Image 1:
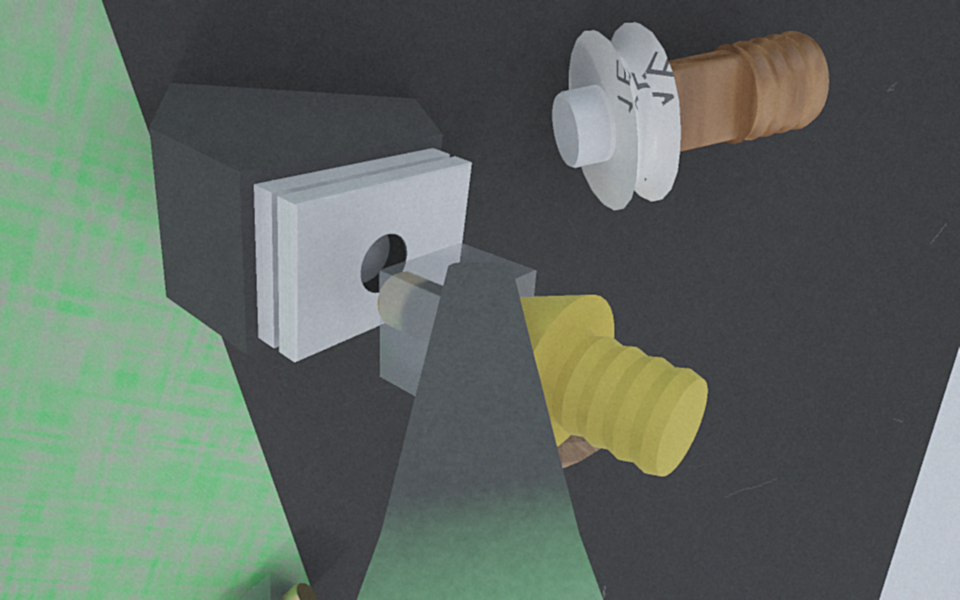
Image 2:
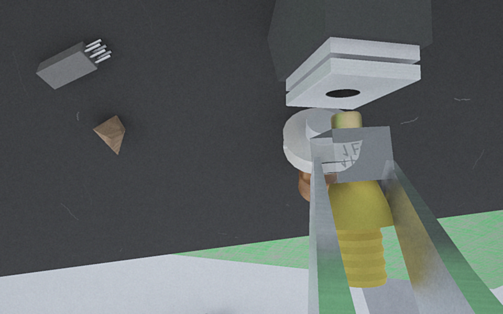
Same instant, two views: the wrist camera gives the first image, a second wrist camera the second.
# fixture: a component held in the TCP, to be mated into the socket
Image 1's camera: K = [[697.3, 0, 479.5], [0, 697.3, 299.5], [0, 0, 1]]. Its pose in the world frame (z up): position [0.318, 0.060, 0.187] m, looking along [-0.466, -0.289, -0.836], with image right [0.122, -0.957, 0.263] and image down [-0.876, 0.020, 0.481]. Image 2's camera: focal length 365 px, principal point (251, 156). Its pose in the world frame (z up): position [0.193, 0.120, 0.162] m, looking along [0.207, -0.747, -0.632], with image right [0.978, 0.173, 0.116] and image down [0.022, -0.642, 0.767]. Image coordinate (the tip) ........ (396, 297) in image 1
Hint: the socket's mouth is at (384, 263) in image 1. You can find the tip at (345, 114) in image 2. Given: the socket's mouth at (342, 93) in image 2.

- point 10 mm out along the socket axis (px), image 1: (420, 281)
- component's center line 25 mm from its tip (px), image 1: (496, 342)
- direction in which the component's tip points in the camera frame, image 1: [-0.76, -0.32, 0.57]
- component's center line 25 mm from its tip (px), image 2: (352, 183)
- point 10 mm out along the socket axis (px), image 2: (343, 119)
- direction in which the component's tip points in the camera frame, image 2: [-0.08, -0.99, 0.09]
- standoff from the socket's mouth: 9.3 mm
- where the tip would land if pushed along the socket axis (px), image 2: (344, 89)
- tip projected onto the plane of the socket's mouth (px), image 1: (363, 279)

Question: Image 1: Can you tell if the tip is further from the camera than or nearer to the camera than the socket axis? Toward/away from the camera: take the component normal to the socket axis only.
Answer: nearer

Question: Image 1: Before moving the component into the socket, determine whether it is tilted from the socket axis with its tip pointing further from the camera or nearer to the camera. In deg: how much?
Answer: 4° further

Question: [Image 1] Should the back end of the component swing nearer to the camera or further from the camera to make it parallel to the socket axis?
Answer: further

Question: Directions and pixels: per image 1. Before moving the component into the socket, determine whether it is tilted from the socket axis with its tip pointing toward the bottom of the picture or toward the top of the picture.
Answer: down

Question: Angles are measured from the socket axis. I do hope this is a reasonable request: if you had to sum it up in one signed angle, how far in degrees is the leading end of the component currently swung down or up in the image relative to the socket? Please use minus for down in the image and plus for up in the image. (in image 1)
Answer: -3°

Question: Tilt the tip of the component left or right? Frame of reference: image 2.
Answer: Right
